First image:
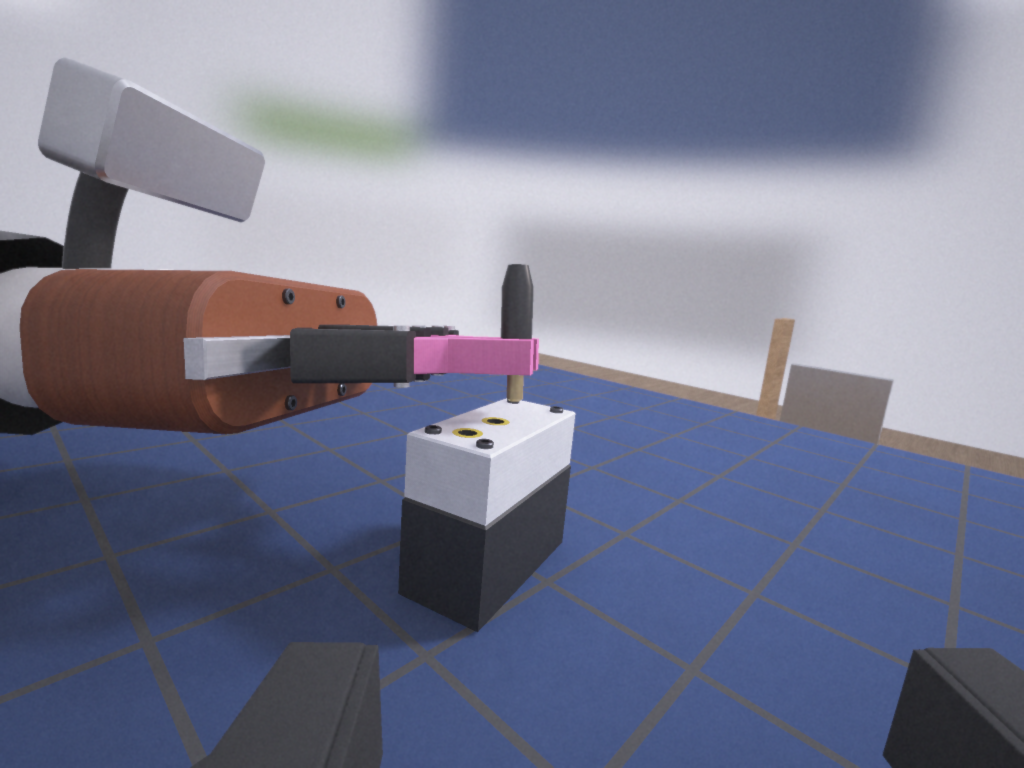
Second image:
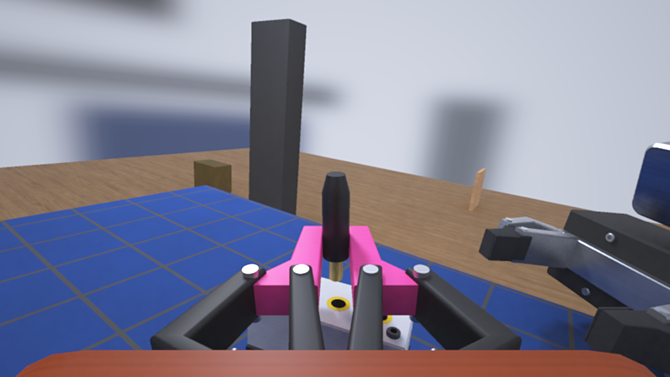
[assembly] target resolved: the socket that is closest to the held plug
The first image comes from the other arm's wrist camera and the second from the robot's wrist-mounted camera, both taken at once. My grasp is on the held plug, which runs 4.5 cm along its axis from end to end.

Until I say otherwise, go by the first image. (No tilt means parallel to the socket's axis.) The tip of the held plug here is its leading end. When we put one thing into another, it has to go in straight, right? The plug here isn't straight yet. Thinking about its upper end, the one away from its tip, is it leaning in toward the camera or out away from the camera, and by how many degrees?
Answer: Out away from the camera, 5.6 degrees.

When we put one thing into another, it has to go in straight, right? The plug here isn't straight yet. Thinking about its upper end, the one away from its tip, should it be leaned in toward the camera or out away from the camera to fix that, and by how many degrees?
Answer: In toward the camera, 5.6 degrees.

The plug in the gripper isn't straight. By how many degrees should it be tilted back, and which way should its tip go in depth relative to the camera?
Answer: 5.6°, tip away from the camera

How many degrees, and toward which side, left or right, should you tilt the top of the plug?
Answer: 3.3 degrees, right

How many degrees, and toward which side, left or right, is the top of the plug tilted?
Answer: 3.3 degrees, left

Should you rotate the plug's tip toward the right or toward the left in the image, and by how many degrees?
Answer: Toward the left, 3.3°

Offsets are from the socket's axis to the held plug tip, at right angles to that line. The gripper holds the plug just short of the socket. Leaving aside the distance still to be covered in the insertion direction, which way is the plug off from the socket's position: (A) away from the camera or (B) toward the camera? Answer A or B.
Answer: A

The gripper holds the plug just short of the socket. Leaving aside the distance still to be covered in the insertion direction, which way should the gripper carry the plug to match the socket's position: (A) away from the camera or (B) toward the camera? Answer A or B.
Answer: B

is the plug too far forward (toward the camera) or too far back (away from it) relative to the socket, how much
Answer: too far back, 0.8 mm

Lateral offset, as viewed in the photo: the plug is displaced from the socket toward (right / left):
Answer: Right

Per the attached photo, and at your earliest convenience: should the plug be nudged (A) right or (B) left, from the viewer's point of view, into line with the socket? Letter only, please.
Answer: B

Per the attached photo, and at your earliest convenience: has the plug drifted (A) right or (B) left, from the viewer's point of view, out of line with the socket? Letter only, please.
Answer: A
